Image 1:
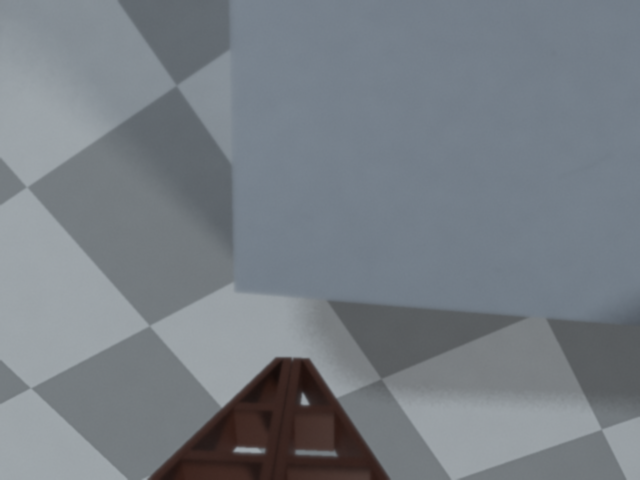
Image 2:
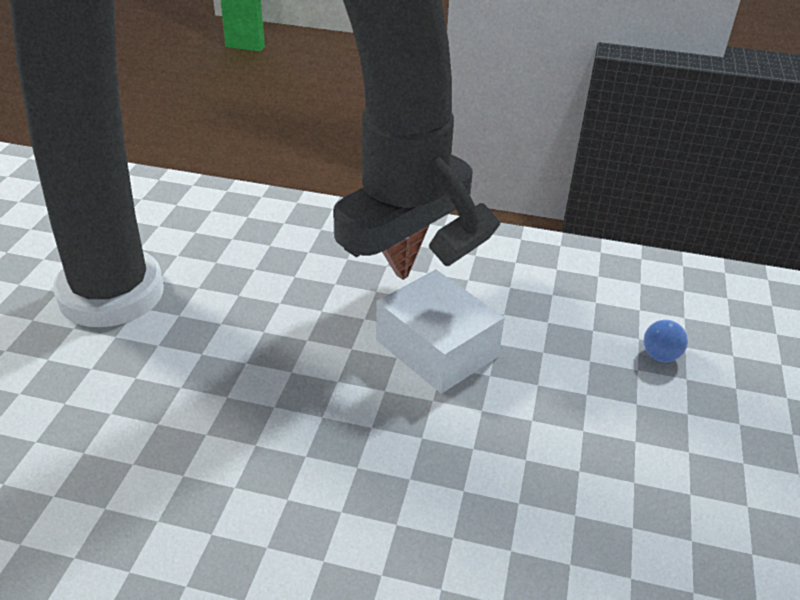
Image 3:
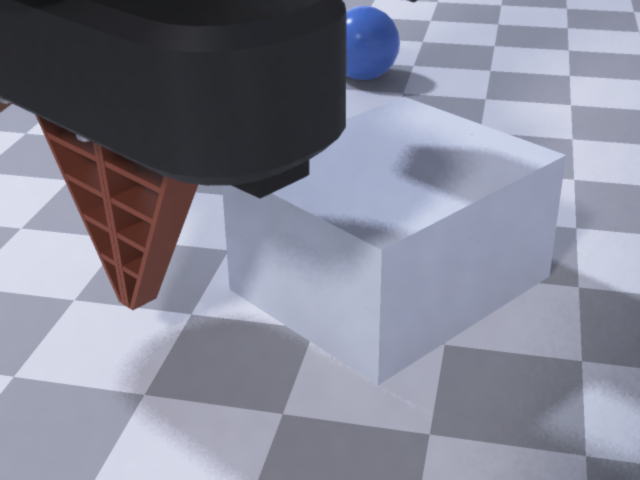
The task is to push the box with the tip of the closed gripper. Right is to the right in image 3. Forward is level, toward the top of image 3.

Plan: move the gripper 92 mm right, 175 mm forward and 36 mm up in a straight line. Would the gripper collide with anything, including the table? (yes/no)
yes
